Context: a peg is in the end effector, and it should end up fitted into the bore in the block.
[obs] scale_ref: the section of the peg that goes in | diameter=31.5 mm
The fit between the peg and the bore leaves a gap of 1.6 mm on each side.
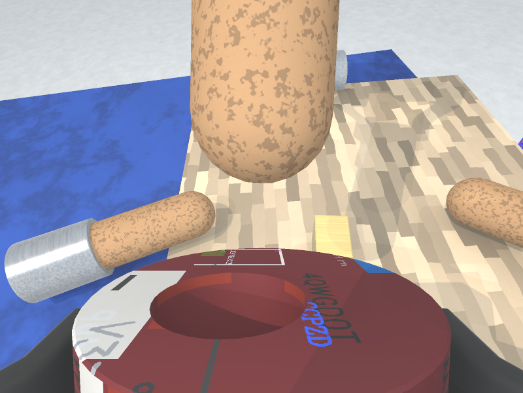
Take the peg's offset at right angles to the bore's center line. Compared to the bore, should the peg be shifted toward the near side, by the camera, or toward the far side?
Toward the near side, 2.2 mm.
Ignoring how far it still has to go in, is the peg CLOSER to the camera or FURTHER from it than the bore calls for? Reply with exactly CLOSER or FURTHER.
FURTHER
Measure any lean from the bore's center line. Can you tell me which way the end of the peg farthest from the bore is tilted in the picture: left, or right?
Right
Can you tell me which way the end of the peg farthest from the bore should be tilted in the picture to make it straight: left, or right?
Left
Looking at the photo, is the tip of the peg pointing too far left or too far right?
It's pointing too far left.
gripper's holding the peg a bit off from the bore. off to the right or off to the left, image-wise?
to the right
